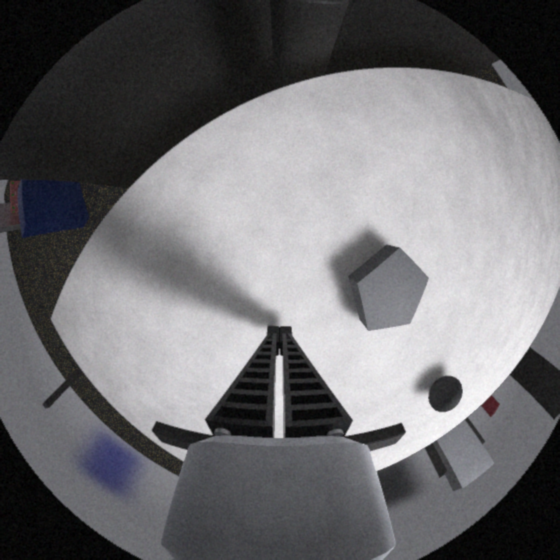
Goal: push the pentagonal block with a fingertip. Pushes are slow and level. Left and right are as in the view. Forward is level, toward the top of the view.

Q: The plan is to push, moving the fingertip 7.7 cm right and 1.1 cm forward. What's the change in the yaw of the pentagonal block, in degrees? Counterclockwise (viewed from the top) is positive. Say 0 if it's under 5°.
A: 31
